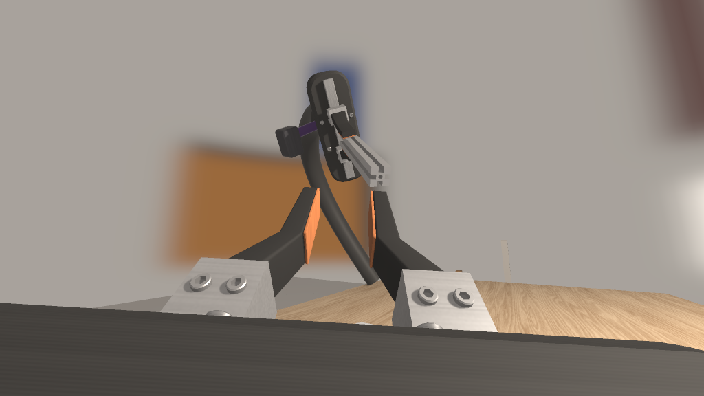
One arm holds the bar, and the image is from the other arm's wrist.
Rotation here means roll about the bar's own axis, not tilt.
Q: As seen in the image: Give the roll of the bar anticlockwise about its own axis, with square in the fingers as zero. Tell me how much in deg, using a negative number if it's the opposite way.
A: -15.3

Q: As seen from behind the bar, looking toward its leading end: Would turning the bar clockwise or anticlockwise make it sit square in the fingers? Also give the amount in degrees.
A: Clockwise, 15.3°
